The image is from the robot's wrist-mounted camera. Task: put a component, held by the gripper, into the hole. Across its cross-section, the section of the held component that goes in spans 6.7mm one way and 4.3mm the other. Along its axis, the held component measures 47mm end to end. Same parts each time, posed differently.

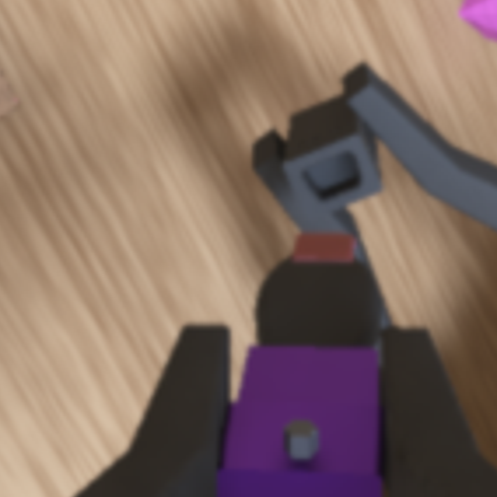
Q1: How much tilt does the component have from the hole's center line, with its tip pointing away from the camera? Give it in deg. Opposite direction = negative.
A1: -1
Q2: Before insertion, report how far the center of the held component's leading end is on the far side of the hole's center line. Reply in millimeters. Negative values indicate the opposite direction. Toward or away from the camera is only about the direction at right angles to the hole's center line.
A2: -2
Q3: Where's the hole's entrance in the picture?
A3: (333, 177)
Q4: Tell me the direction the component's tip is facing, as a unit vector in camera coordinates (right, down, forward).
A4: [0.07, -0.28, 0.96]
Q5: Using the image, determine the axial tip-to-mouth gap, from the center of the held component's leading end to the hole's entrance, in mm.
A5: 28 mm

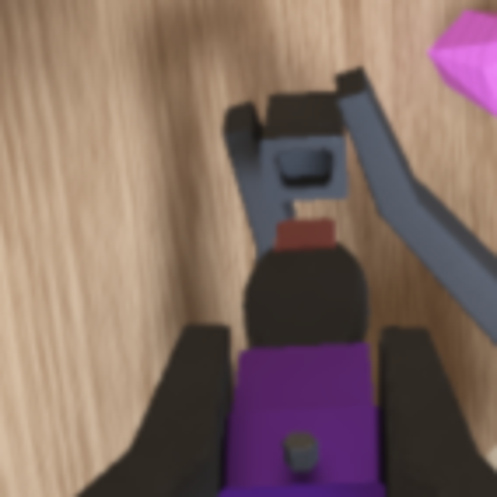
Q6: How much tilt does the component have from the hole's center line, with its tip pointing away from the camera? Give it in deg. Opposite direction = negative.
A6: -5
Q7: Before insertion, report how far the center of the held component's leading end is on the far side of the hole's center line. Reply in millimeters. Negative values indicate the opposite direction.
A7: -1
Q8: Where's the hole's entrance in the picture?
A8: (304, 169)
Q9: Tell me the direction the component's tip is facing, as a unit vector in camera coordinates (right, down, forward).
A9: [0.02, -0.34, 0.94]
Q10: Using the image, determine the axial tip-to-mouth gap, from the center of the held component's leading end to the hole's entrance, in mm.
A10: 26 mm

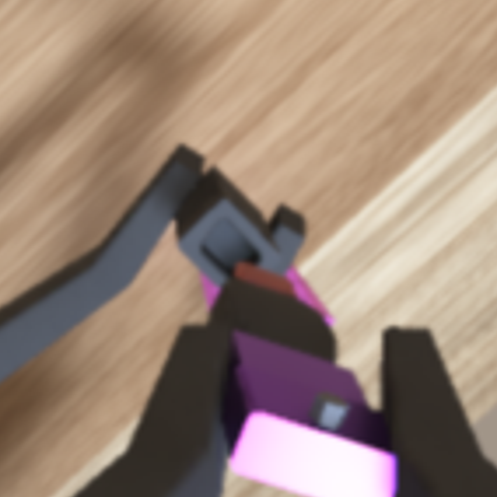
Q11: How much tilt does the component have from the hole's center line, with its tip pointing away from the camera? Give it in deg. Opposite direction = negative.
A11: 0
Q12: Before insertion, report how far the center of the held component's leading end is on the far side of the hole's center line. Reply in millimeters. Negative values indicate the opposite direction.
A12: -1
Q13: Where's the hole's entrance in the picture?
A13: (229, 251)
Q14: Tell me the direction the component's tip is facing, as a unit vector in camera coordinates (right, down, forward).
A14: [-0.12, -0.13, 0.98]
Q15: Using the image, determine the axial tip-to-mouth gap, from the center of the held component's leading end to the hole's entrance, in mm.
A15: 21 mm

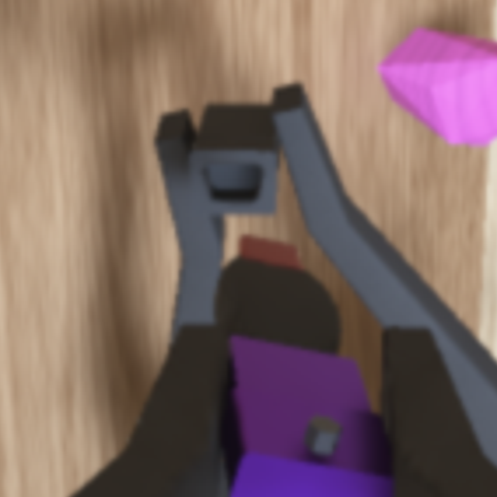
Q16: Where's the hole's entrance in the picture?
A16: (233, 183)
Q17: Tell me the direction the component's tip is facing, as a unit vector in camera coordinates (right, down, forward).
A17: [-0.10, -0.25, 0.96]
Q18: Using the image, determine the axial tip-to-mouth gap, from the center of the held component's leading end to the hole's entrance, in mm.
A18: 23 mm

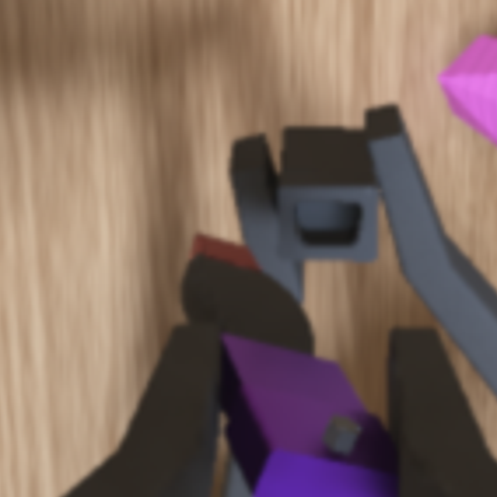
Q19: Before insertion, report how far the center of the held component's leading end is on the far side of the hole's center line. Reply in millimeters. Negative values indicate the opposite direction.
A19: 4
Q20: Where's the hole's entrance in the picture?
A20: (327, 224)
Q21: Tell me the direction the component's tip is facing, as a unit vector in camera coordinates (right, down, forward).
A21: [-0.25, -0.26, 0.93]
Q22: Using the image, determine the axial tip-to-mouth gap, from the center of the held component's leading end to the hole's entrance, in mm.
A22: 1 mm

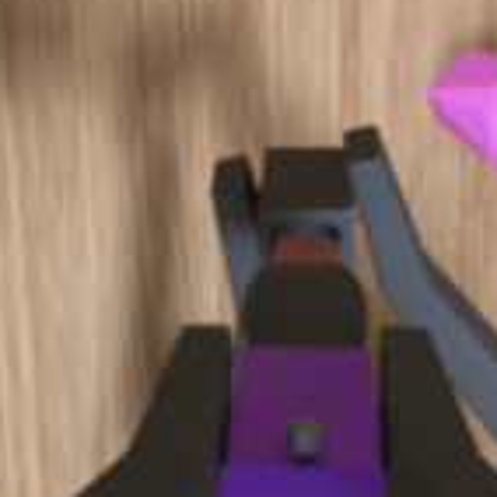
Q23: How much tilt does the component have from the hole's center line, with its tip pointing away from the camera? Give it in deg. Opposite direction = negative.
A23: 0
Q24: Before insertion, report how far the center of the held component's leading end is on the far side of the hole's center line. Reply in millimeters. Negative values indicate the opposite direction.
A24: 0
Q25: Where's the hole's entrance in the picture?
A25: (306, 246)
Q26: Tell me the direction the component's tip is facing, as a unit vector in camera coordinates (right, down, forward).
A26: [0.02, -0.26, 0.97]
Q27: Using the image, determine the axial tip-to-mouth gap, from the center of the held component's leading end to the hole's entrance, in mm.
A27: 2 mm
